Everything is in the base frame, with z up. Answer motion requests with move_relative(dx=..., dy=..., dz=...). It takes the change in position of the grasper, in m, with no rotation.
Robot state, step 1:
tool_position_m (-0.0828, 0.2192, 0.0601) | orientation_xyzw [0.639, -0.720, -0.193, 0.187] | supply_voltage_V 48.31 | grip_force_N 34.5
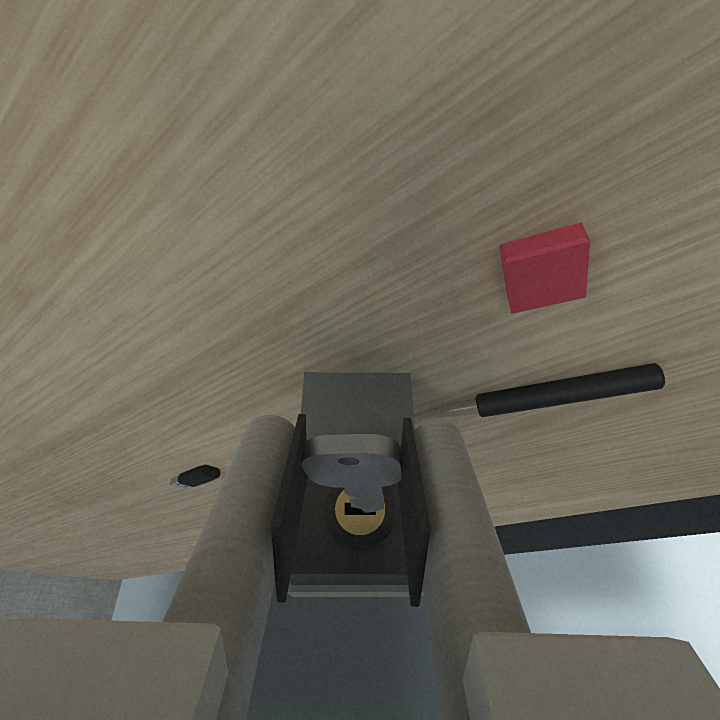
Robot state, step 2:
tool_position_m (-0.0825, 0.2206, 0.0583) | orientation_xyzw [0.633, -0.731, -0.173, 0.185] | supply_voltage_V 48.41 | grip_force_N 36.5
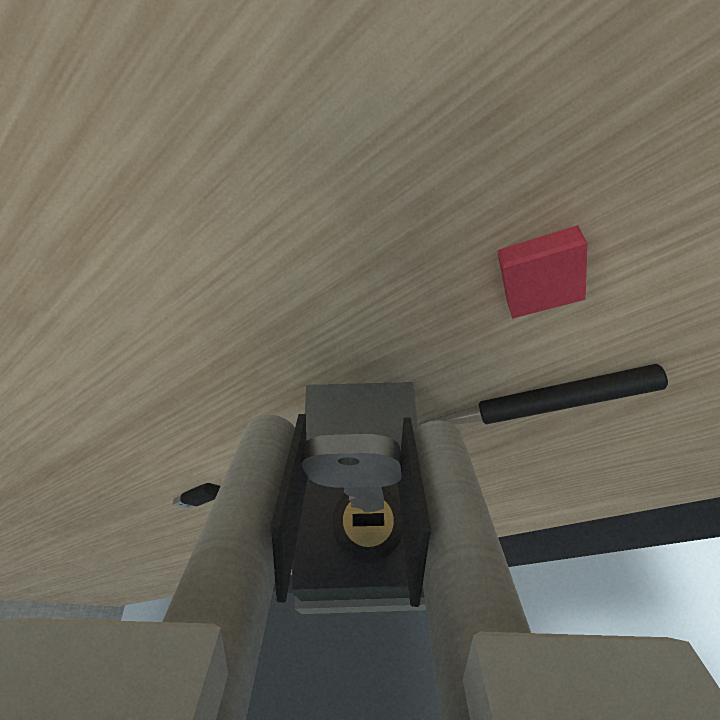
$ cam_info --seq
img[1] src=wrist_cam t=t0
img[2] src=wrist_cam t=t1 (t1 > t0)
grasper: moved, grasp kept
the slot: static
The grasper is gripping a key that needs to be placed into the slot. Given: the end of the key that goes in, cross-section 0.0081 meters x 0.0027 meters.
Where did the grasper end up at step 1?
(-0.0828, 0.2192, 0.0601)
